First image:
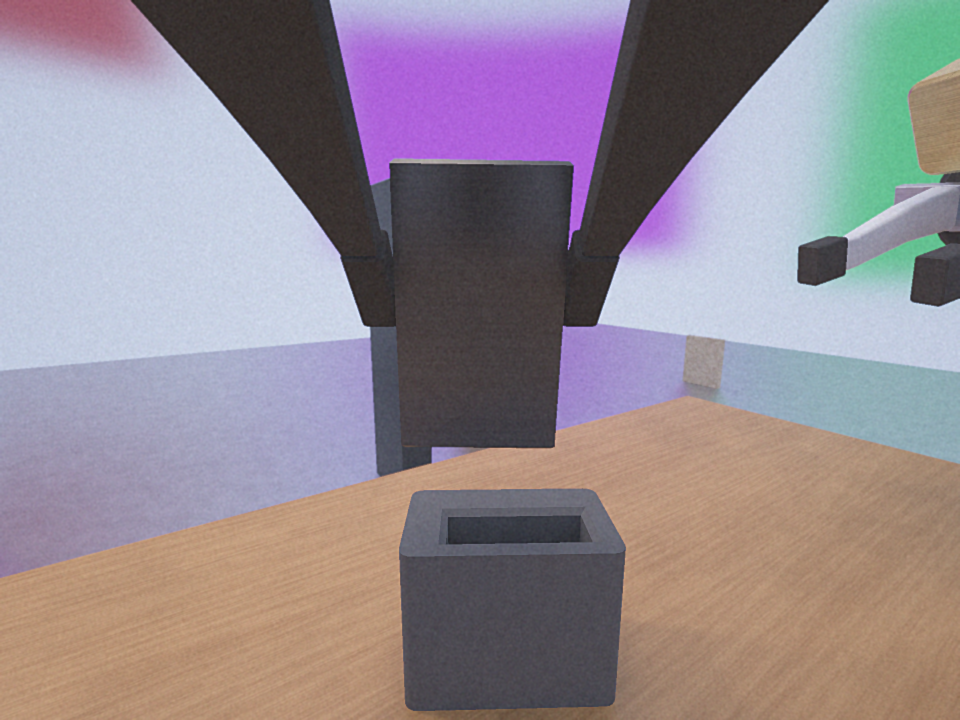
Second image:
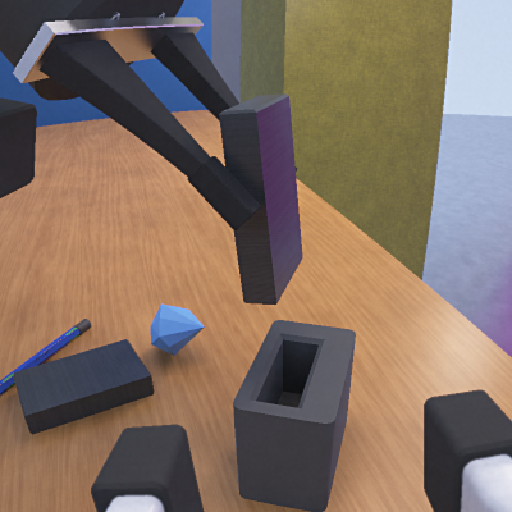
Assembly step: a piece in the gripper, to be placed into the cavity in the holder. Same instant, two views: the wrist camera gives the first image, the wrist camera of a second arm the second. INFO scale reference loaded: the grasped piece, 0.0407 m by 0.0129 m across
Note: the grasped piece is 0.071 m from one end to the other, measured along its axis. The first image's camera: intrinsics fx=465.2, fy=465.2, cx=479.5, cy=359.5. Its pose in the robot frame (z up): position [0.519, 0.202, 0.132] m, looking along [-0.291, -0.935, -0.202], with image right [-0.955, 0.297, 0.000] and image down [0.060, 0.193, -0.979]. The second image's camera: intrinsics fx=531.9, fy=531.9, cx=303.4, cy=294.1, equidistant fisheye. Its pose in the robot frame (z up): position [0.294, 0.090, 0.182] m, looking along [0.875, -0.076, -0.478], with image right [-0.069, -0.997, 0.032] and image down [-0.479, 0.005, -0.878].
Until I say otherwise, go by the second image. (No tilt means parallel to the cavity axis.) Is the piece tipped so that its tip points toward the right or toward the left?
Its tip points toward the right.

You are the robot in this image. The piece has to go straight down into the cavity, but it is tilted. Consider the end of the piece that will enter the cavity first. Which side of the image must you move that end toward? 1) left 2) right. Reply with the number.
1

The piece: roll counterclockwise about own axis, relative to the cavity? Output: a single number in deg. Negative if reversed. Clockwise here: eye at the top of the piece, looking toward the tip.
-1

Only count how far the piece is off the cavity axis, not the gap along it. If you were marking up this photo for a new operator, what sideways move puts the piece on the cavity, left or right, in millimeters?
Right, 6.2 mm

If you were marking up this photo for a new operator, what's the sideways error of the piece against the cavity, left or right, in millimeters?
Left, 6.2 mm

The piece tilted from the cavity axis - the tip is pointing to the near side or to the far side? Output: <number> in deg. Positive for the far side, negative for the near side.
-1

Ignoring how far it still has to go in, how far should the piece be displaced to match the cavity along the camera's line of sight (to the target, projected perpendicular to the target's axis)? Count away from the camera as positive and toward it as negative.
-14.3 mm

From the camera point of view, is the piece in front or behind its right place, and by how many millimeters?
Behind, 14.3 mm
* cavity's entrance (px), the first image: x=517, y=524
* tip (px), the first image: x=478, y=438
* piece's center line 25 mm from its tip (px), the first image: x=479, y=352
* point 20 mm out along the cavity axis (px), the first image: x=518, y=464
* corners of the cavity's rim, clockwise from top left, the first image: x=447, y=511, x=581, y=509, x=594, y=538, x=445, y=540
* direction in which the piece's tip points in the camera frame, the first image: [-0.01, 0.95, 0.31]
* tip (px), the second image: x=275, y=280
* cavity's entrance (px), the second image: x=289, y=367
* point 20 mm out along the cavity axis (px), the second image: x=290, y=325
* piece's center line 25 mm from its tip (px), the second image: x=269, y=222
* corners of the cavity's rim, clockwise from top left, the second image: x=283, y=336, x=319, y=341, x=297, y=404, x=255, y=397
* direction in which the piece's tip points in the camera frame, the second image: [0.08, 0.88, 0.47]
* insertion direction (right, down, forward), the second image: [-0.03, 0.88, 0.48]
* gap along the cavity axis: 32.3 mm
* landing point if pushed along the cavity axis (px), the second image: x=275, y=347
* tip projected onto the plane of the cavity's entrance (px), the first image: x=478, y=542
